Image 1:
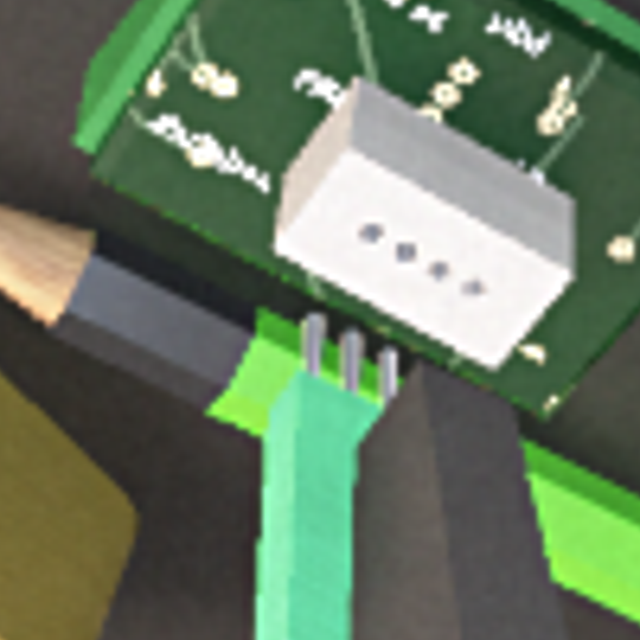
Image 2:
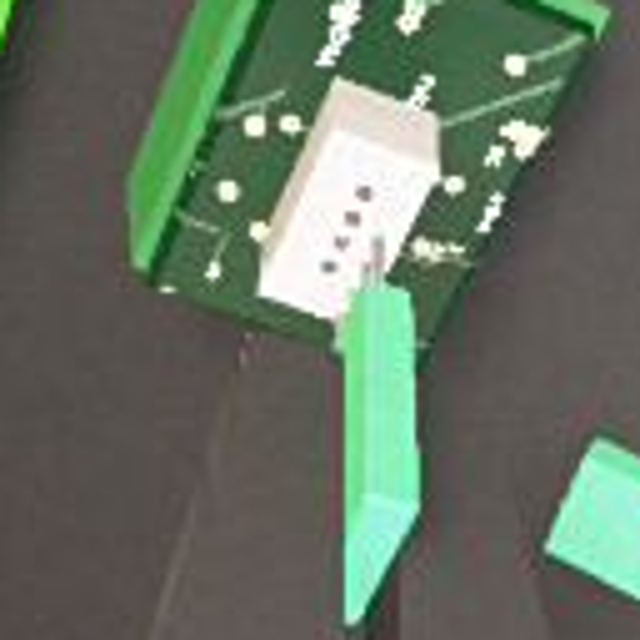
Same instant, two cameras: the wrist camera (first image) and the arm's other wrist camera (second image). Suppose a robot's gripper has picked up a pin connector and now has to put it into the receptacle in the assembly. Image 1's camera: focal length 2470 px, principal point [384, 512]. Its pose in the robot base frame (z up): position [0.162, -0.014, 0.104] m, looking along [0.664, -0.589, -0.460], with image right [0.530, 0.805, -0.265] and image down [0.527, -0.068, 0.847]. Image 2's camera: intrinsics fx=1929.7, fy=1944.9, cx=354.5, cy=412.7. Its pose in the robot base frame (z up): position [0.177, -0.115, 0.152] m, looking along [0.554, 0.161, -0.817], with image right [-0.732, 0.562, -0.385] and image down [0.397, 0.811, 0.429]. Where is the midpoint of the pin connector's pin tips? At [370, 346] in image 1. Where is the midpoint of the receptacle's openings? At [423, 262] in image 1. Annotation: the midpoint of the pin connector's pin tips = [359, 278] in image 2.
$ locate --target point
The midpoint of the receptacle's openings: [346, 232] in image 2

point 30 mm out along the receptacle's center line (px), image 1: [397, 585]
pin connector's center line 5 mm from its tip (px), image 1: [370, 398]
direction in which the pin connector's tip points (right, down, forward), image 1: [0.00, -0.65, 0.76]
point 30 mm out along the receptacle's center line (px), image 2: [337, 466]
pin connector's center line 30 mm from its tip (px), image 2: [360, 562]
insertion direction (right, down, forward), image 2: [0.02, -0.60, 0.80]
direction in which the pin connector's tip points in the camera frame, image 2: [0.00, -0.65, 0.76]
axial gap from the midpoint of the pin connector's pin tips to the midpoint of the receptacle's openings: 11 mm
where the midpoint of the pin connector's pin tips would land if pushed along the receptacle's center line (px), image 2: [361, 201]
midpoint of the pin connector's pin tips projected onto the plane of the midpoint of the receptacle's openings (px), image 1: [381, 239]
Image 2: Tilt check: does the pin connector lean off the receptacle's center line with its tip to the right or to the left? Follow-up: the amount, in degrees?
left, 1 deg
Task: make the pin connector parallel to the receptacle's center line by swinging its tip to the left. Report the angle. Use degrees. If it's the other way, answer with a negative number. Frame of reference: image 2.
-1
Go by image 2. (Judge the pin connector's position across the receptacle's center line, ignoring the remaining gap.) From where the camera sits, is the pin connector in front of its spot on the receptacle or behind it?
in front
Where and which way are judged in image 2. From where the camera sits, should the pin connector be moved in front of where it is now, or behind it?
behind
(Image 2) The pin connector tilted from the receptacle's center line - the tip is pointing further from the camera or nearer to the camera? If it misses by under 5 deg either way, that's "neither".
neither
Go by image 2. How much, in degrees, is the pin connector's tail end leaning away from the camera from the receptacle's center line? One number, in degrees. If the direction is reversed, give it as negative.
3
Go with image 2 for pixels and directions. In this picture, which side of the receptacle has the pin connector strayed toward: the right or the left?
It has strayed toward the right.
